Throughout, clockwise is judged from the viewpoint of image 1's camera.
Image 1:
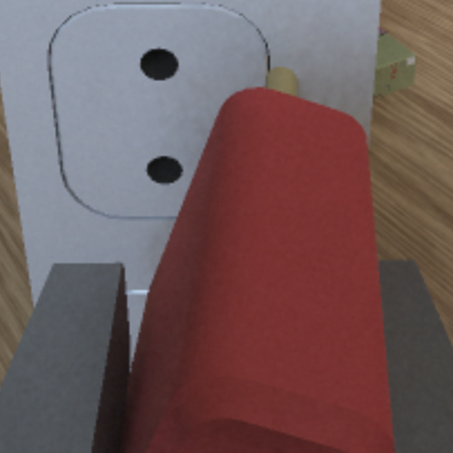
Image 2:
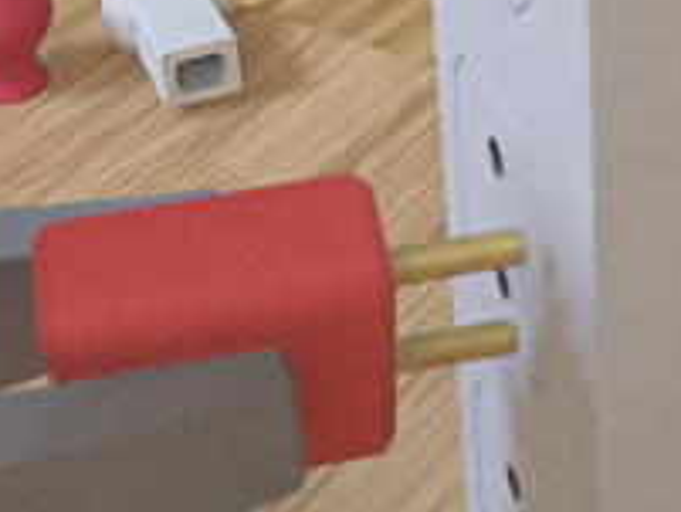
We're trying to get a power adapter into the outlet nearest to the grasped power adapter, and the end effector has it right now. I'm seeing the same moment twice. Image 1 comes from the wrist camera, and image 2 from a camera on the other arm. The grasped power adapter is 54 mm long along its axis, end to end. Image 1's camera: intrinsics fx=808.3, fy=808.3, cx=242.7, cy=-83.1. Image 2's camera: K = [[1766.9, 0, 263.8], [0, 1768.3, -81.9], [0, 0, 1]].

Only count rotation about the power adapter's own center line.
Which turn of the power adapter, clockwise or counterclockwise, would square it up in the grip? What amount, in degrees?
18° counterclockwise

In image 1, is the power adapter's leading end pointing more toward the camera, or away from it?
away

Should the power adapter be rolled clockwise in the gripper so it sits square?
no
